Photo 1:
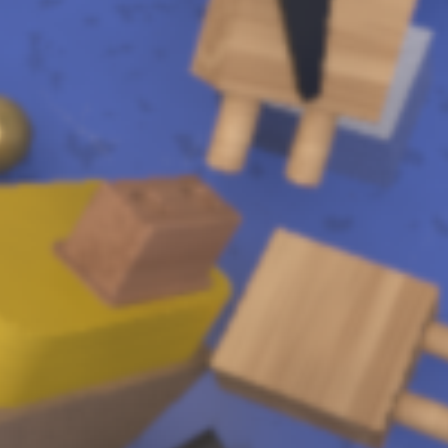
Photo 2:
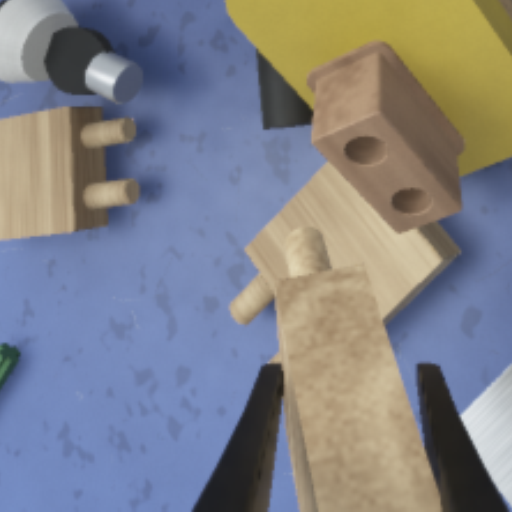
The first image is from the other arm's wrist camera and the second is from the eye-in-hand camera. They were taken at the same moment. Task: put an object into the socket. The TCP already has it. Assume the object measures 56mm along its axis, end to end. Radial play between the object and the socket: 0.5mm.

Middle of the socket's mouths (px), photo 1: [175, 200]
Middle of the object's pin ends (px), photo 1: [262, 174]
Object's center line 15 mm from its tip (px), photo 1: [283, 102]
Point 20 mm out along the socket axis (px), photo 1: [222, 122]
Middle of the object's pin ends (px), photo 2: [305, 275]
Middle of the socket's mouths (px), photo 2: [389, 177]
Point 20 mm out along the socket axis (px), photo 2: [390, 266]
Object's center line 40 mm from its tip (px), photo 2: [356, 492]
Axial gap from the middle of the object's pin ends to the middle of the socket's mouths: 18.7 mm
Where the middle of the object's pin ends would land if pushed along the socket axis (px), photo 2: [311, 193]
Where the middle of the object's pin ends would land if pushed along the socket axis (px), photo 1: [216, 249]
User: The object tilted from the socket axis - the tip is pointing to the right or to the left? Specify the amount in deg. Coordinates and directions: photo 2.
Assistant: Left, 15°
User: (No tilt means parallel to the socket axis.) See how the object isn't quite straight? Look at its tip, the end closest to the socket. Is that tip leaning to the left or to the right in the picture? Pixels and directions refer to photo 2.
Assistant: Left
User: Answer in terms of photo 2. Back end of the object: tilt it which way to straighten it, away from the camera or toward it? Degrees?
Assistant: Away from the camera, 9°
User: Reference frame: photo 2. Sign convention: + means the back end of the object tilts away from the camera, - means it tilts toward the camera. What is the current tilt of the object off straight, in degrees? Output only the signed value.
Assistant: -9
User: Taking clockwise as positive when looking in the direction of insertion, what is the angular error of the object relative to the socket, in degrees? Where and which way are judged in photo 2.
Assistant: 33°
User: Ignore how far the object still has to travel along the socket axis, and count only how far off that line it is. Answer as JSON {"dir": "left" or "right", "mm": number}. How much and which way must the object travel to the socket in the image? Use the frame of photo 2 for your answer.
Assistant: {"dir": "right", "mm": 15.5}
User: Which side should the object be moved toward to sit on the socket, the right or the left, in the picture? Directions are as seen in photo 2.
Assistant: right
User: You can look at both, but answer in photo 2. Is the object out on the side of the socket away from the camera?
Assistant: Yes
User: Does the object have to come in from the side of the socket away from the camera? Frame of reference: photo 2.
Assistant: Yes
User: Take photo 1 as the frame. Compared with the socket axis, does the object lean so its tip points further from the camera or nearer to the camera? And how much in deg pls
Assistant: Nearer, 9°
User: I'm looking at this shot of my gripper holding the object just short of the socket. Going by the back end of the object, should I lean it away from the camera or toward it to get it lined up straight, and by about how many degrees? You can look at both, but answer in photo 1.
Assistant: Toward the camera, 9°
